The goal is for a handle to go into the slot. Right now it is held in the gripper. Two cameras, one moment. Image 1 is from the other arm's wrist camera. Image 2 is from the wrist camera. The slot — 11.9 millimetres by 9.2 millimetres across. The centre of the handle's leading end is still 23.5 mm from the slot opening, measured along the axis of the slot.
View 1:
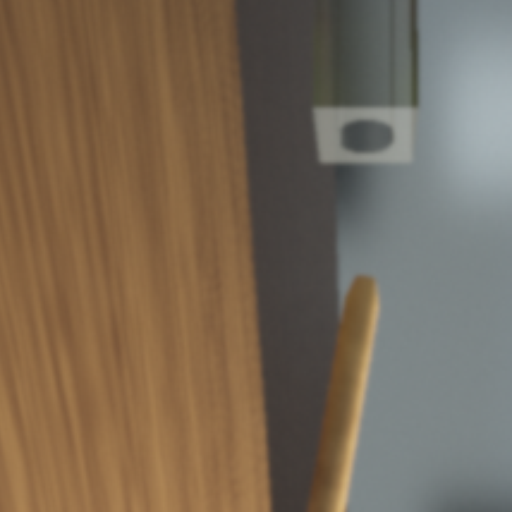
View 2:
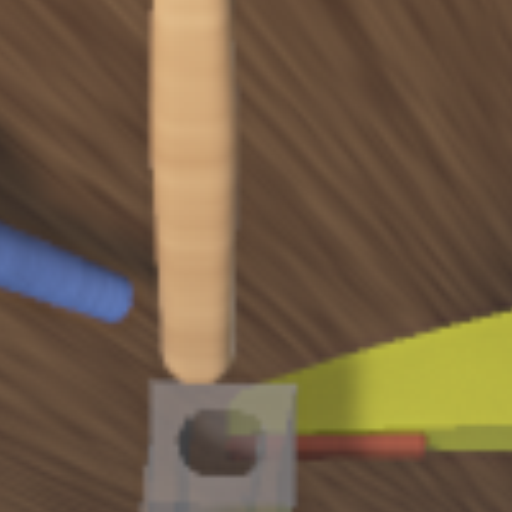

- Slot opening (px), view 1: [366, 137]
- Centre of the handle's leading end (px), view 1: [365, 279]
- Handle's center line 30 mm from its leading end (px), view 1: [335, 453]
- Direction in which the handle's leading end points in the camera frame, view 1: [0.17, -0.98, 0.07]
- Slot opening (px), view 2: [222, 443]
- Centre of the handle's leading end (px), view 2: [198, 372]
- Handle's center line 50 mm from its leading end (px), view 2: [193, 70]
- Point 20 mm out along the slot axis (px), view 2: [228, 385]
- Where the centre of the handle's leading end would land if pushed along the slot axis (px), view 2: [194, 441]
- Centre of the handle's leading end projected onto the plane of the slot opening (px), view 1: [365, 147]
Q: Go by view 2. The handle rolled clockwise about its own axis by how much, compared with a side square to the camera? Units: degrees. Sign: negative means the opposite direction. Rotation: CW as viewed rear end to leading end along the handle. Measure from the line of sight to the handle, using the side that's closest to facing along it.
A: 2
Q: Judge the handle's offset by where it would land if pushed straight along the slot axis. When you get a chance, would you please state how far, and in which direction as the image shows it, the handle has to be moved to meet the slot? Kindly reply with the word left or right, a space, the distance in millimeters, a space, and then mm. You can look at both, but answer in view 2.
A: right 3.7 mm
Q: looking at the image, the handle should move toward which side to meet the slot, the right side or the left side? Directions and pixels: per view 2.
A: the right side
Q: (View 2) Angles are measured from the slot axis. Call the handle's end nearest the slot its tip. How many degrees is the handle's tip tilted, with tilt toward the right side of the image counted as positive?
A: 3°
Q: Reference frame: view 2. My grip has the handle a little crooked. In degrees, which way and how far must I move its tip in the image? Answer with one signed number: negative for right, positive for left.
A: 3°
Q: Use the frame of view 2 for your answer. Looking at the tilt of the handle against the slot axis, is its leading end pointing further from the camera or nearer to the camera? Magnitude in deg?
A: Nearer, 9 degrees
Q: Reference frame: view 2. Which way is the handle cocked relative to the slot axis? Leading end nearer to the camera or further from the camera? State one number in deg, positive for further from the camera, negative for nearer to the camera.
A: -9
